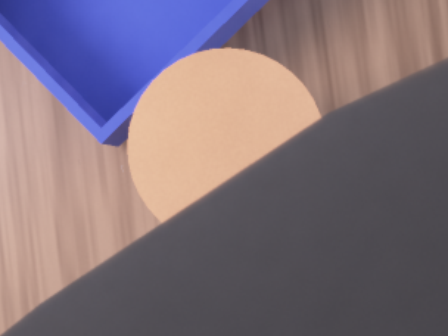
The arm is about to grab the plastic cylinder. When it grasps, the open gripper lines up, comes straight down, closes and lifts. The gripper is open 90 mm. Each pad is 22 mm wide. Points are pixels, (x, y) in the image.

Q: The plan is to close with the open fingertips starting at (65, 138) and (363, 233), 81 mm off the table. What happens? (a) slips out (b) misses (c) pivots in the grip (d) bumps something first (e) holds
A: e
